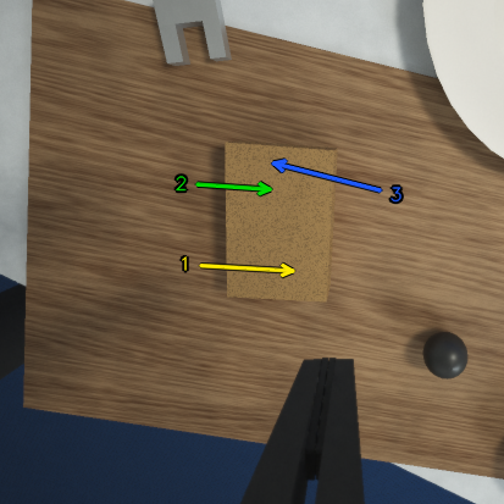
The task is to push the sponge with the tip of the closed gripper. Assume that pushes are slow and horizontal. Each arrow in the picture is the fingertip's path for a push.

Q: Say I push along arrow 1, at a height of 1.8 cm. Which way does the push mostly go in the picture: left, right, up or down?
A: right

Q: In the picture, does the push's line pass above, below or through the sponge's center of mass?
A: Below it

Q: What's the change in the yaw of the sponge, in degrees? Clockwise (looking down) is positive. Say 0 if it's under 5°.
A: -35
